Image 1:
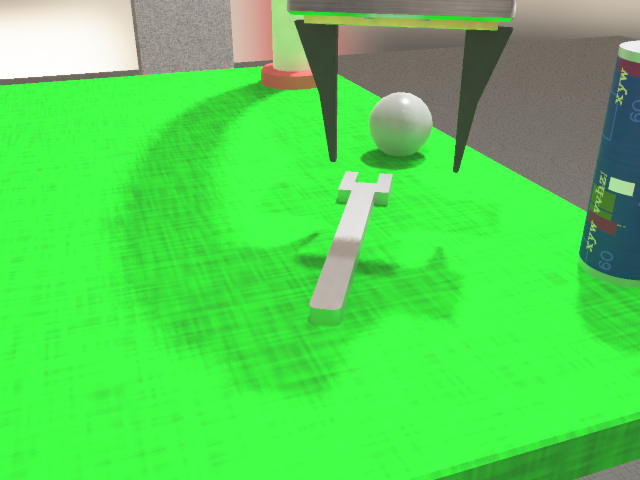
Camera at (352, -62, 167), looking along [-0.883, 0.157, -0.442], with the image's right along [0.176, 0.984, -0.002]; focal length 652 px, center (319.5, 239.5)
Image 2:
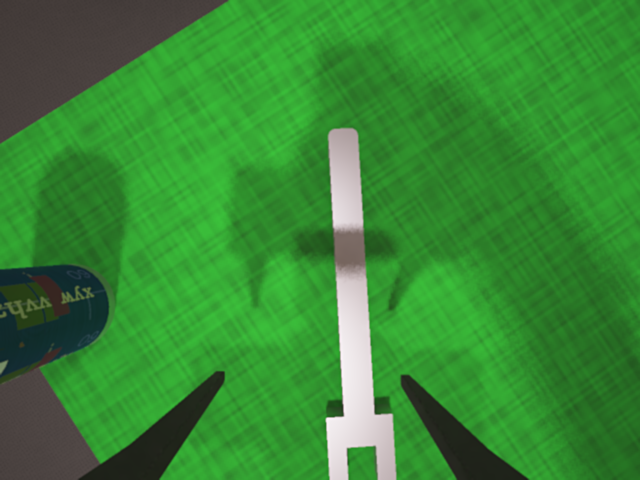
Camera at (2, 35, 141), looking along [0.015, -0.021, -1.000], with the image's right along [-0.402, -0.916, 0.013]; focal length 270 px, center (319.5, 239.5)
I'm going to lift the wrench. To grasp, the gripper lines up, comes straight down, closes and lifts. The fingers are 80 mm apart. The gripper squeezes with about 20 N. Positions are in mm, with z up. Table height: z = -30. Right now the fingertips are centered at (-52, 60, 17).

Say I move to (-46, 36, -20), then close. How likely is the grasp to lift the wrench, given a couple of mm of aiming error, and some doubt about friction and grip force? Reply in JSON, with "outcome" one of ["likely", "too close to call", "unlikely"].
{"outcome": "too close to call"}

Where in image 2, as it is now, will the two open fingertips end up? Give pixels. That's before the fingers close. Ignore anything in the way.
(280, 320) and (415, 322)

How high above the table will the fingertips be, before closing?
10 mm

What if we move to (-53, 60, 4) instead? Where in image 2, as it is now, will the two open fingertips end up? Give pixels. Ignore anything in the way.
(234, 364) and (392, 367)

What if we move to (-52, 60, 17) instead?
(226, 375) and (401, 378)
